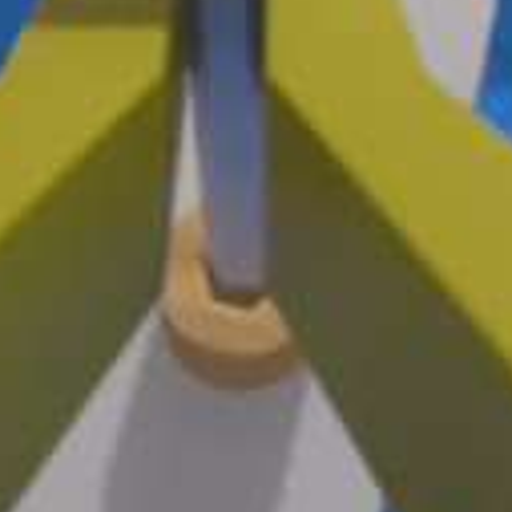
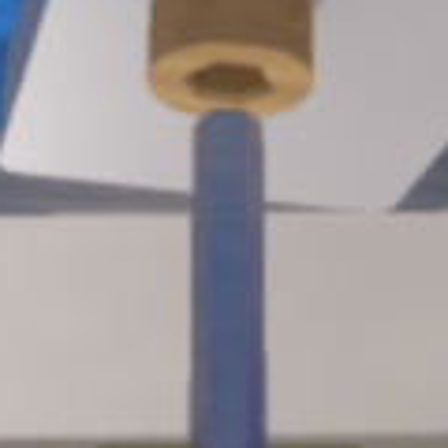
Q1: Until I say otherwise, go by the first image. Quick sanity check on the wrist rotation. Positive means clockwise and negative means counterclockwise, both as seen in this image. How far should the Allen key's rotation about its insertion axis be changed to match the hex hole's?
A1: 16°
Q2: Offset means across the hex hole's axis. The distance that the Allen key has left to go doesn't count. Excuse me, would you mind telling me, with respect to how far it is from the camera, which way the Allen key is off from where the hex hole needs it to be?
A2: Too near the camera
